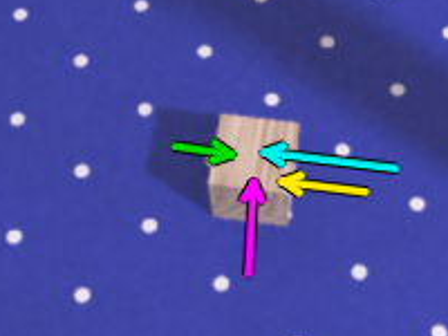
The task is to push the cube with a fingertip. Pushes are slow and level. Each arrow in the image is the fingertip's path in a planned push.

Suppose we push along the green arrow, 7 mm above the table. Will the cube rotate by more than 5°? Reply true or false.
true
